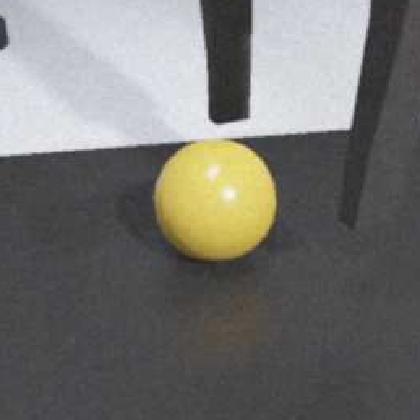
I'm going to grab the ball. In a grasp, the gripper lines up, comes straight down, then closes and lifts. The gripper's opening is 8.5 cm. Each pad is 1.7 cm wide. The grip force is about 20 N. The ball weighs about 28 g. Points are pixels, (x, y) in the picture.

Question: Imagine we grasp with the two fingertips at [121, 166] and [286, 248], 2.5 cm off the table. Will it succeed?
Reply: Yes.
